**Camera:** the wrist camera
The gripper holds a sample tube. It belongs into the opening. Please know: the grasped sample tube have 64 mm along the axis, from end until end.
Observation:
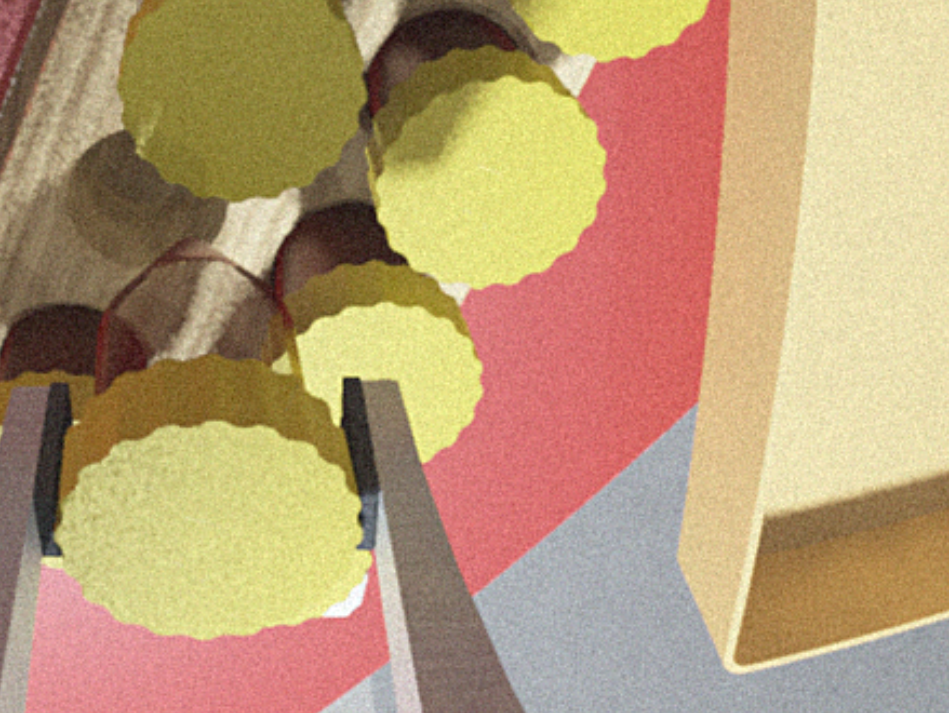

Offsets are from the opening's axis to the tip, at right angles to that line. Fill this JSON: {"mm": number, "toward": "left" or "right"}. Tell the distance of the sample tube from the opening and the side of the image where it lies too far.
{"mm": 7.6, "toward": "right"}
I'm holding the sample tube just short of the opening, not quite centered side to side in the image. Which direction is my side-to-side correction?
Leftward.
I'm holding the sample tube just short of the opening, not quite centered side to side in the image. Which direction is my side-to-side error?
Rightward.
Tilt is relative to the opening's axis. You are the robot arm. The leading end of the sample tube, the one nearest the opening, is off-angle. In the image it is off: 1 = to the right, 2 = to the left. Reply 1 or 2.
2
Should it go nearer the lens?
No
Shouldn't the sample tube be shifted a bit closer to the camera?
No
